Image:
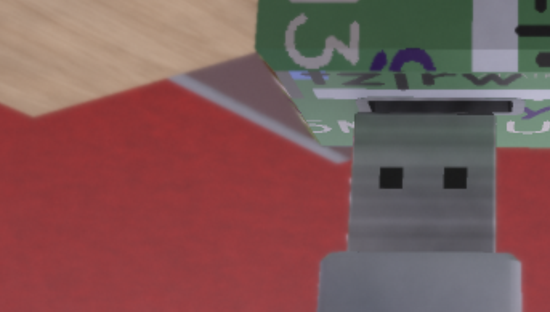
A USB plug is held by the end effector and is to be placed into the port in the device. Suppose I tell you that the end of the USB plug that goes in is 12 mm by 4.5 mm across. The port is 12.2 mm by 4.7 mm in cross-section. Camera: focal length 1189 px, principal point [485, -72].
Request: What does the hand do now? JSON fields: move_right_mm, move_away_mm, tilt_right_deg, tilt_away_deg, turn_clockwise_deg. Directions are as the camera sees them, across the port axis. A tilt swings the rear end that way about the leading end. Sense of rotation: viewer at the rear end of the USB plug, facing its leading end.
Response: {"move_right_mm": 1.3, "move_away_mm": -1.4, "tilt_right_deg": 0, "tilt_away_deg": 6, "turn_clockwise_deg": 0}
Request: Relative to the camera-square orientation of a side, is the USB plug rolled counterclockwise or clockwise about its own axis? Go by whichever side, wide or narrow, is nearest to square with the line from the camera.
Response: counterclockwise
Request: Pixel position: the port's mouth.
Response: [441, 106]
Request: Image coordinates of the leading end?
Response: [426, 120]
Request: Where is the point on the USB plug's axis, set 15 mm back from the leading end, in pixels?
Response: [421, 299]
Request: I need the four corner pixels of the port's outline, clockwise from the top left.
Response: [367, 99], [513, 100], [511, 112], [371, 112]
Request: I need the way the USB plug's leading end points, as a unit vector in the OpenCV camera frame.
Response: [0.00, -0.89, 0.46]
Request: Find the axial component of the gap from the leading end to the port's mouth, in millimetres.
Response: 0.9 mm
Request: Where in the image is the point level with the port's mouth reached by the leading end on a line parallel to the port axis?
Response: [426, 109]
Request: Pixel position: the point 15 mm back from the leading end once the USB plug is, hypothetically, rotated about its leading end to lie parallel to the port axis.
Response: [422, 301]
